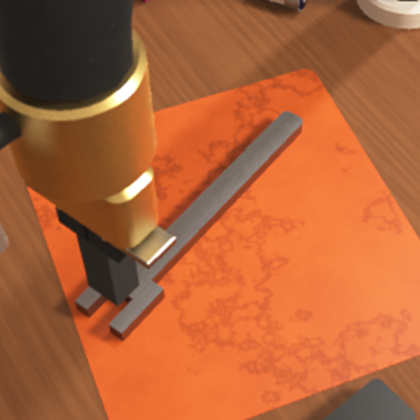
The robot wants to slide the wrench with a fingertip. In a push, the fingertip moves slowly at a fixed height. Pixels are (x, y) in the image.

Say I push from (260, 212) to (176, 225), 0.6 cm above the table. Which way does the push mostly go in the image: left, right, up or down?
left

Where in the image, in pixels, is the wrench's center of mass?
(195, 222)

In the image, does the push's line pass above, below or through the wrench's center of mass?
Through it

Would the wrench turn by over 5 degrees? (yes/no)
no
